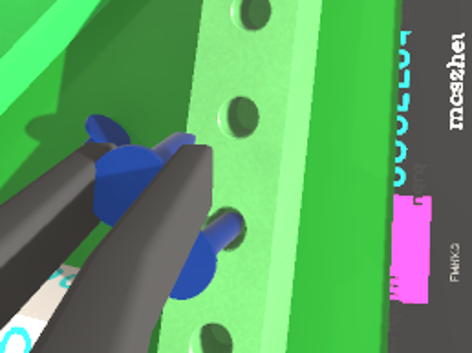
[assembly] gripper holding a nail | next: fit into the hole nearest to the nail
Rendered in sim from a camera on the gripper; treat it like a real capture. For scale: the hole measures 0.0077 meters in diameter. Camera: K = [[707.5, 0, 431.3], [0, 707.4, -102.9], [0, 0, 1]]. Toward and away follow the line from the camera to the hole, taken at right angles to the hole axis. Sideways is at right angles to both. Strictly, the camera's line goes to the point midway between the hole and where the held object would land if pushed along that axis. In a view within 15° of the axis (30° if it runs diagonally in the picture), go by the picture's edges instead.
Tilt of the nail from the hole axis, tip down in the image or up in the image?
up

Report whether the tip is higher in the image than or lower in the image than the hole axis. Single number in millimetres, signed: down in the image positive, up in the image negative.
+0.1

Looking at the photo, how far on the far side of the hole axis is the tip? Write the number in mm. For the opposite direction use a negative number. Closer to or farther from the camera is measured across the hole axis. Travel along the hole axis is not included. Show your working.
Tip at [193, 136], hole at [238, 117]
Gap along the axis ≈ 13.1 mm
Pushed straight in, it lands at [220, 125]
Its miss has a component of 19.0 px away from the camera
Scale that way ≈ 5.08 px/mm
Offset = 19.0 / 5.08 = 3.7 mm
=> +3.7

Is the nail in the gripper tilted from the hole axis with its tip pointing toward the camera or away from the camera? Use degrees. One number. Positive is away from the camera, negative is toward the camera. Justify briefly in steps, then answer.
If it were straight, the nail would be seen about 24° from end-on
It's seen about 21° from end-on
Its tail end leans 24 - 21 = 3° toward the camera, so its tip points away from the camera
=> +3
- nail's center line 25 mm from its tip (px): [138, 178]
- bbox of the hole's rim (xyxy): [219, 97, 257, 138]
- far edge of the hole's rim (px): [220, 124]
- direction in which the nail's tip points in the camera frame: [-0.02, 0.10, 1.00]
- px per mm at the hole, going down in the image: 5.2
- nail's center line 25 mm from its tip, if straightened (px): [122, 165]
